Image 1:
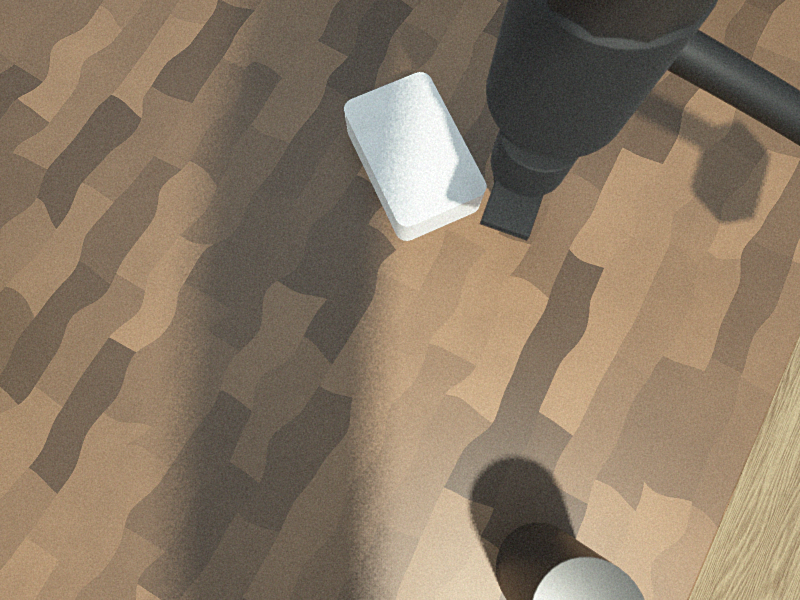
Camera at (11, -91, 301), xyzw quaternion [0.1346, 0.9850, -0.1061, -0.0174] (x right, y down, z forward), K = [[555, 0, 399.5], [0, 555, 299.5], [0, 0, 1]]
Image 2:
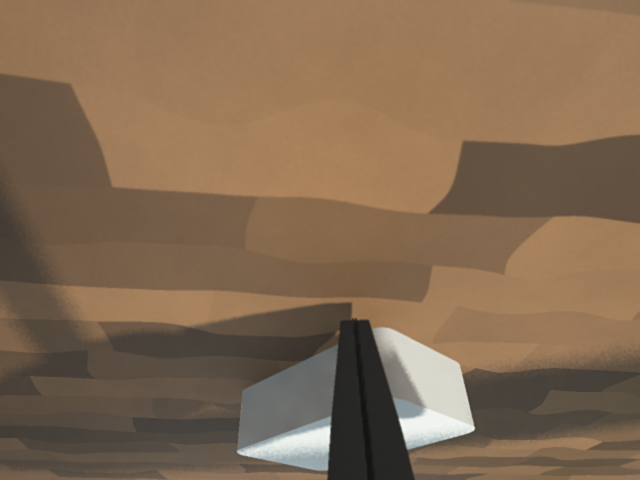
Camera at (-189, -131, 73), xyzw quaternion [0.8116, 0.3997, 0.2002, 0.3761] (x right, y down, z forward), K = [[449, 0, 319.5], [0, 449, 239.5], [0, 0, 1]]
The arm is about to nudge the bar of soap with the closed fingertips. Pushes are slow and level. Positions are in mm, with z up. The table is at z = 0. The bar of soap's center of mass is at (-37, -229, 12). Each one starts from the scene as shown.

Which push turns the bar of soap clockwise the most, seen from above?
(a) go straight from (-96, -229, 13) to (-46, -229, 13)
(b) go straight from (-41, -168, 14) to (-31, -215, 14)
(b)

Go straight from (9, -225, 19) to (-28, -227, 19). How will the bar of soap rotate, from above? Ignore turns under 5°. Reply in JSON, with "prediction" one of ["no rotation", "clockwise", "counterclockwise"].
{"prediction": "no rotation"}

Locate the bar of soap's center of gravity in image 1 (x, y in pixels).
(413, 157)

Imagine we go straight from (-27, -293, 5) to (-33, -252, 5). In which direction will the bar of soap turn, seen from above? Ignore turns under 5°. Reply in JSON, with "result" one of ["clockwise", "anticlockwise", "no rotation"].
{"result": "no rotation"}

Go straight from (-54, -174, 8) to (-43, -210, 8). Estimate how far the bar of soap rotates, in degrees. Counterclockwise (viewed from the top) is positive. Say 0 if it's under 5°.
0
